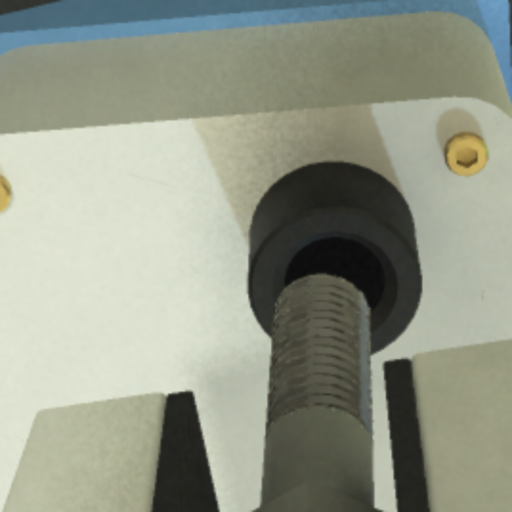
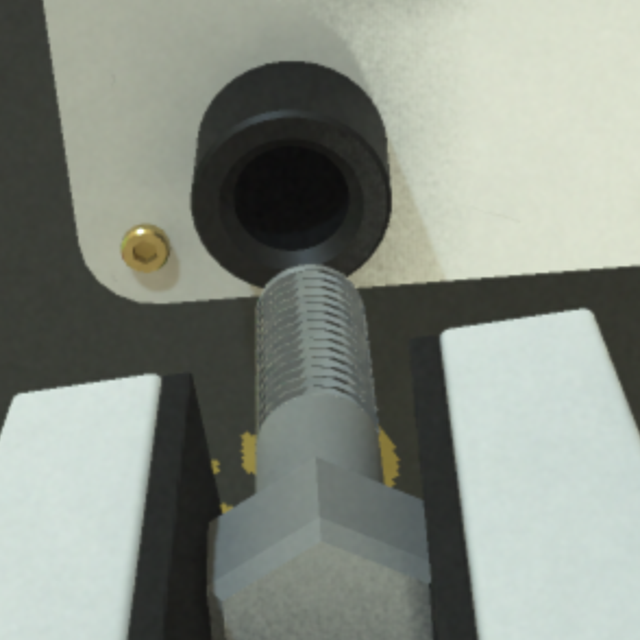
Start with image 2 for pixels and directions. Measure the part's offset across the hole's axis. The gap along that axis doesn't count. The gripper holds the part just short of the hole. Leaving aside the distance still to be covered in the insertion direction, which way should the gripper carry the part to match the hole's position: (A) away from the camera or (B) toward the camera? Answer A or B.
B
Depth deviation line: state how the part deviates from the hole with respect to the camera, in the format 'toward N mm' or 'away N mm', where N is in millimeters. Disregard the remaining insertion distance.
away 3.2 mm
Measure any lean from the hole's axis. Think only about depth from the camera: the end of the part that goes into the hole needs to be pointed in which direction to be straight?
Toward the camera
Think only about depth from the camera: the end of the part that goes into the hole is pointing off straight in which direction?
Away from the camera
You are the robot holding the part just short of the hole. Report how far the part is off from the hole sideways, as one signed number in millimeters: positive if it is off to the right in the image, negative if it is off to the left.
+1.4 mm
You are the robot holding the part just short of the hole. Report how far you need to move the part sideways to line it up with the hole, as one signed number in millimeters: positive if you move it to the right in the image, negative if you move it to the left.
-1.4 mm
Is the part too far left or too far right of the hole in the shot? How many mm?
Right, 1.4 mm
